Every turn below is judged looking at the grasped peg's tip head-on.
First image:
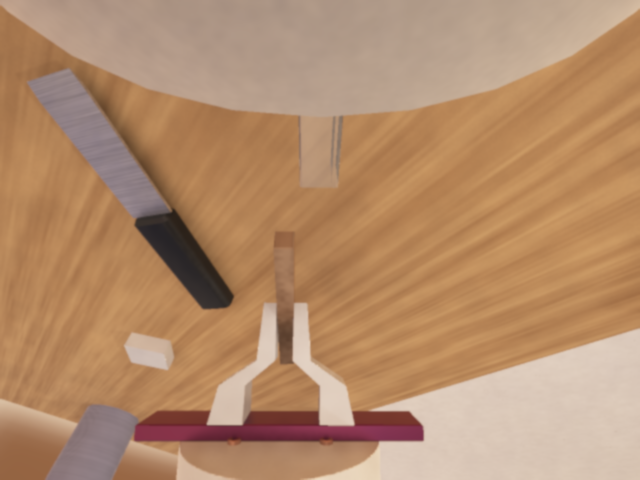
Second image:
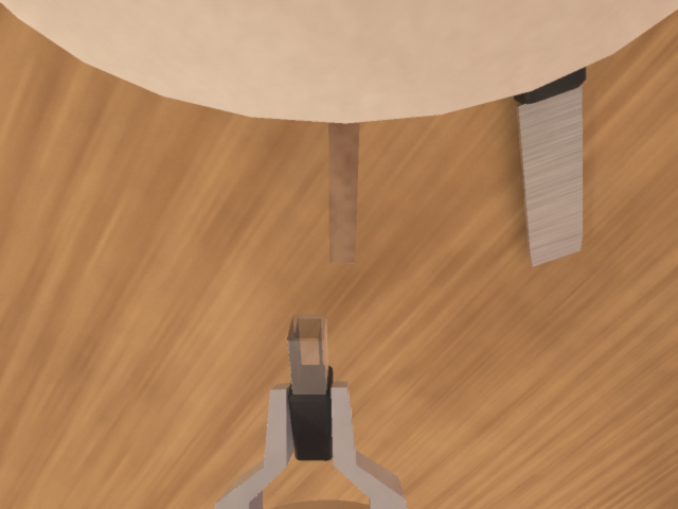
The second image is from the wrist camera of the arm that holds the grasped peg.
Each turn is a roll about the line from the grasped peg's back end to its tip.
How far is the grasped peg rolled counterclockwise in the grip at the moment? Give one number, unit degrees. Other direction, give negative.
2

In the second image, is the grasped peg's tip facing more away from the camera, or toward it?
Away

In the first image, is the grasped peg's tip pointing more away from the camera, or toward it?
Toward
